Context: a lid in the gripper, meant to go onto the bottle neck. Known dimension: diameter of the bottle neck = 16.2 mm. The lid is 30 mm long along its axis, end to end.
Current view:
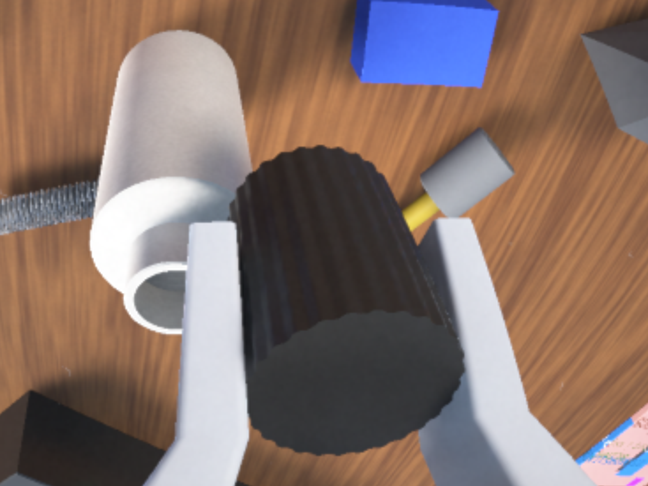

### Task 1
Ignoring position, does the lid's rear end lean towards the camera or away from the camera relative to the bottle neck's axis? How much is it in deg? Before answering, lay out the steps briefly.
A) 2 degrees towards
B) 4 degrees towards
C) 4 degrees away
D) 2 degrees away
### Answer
If it were straight, the lid would be seen about 41° from end-on
It's seen about 37° from end-on
Its rear end leans 41 - 37 = 4° towards the camera, so its leading end points away from the camera
Answer: B
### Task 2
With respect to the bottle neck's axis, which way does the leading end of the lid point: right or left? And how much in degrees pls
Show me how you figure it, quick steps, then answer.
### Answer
Leading end at (311, 219)
20 mm back along its center line: (339, 324)
If it were straight, that would be at (338, 332)
The difference has a component of 0.2 px right
At about 8.77 px/mm, that's 0.2 / 8.77 = 0.0 mm
Its rear end leans asin(0.0 / 20) = 0° that way
Answer: 0 degrees
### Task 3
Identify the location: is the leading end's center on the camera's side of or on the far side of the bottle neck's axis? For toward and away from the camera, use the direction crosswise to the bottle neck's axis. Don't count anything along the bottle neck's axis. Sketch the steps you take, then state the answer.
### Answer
Leading end at (311, 219), bottle neck at (176, 301)
Gap along the axis ≈ 1.0 mm
Pushed straight on, it lands at (310, 215)
Its miss has a component of 71.2 px towards the camera
Scale that way ≈ 5.07 px/mm
Offset = 71.2 / 5.07 = 14.0 mm
Answer: camera's side
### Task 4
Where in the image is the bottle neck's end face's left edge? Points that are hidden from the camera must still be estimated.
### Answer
(125, 306)
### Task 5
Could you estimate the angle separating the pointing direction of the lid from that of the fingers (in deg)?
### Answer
23 degrees
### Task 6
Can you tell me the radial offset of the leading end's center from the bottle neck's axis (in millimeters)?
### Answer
24.9 mm
